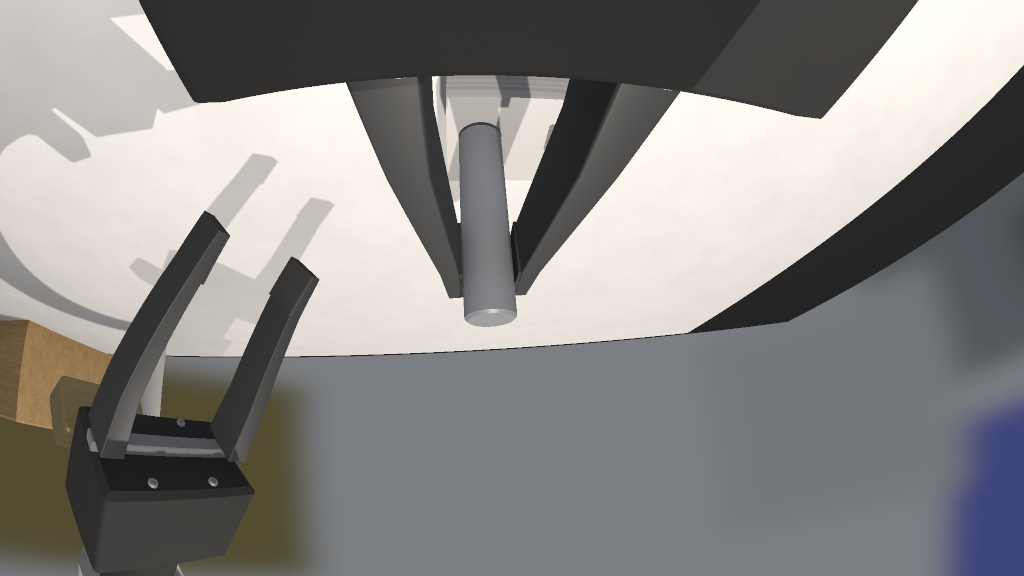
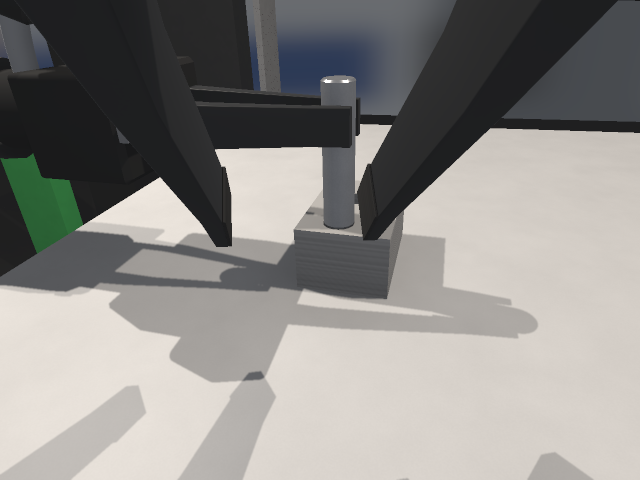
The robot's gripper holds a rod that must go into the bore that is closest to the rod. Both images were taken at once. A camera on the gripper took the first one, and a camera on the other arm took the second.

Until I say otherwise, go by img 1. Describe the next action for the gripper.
It's lined up and straight, so slide it straight in.
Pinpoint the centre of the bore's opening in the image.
[479, 136]
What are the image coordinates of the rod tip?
[479, 137]
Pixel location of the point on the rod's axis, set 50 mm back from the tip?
[485, 239]
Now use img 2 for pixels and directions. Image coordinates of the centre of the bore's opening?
[338, 222]
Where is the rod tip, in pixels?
[339, 222]
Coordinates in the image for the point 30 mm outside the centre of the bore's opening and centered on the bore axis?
[338, 174]
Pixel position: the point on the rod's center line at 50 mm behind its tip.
[338, 138]
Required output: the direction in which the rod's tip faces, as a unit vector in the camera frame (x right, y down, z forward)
[0.02, 0.88, 0.47]
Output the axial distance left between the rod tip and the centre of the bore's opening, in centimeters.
0.02 cm
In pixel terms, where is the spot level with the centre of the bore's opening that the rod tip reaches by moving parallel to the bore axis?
[339, 222]
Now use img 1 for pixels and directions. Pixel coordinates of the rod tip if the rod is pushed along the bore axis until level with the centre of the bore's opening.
[479, 137]
